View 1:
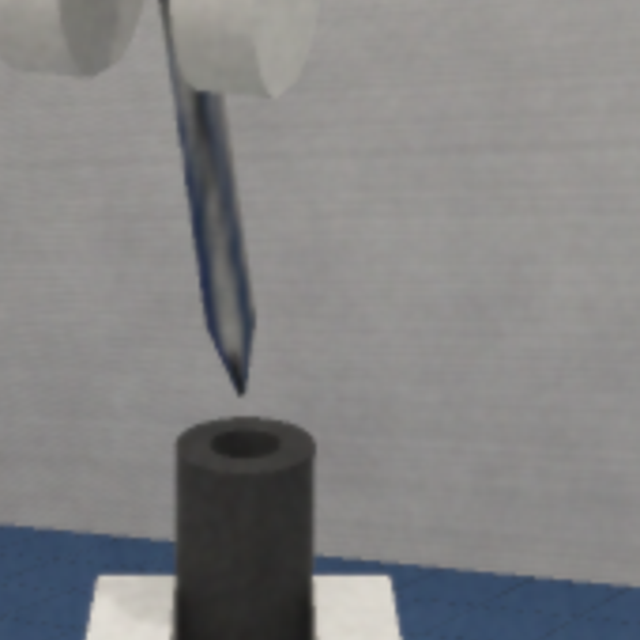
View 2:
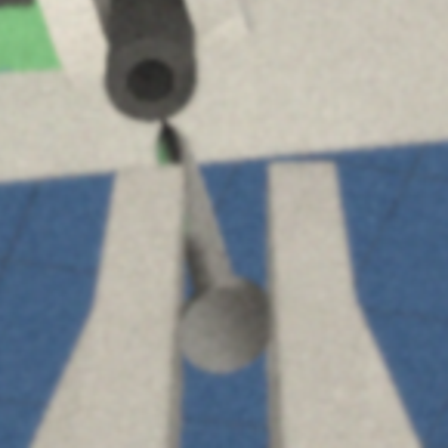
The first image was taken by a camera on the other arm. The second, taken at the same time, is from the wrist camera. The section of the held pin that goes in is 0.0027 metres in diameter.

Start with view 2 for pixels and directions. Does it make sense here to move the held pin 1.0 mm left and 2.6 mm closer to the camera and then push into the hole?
No. Tilt the held pin's back end 8° left, pivoting on its tip. Then make that move, and push it straight in.
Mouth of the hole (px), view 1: [245, 444]
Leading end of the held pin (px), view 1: [241, 395]
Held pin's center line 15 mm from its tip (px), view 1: [201, 111]
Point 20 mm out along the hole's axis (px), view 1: [248, 53]
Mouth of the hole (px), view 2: [150, 80]
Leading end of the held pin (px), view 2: [163, 121]
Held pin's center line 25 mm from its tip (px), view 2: [223, 315]
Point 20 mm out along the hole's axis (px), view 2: [148, 227]
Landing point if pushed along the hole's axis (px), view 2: [163, 111]
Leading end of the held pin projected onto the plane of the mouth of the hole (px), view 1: [241, 422]
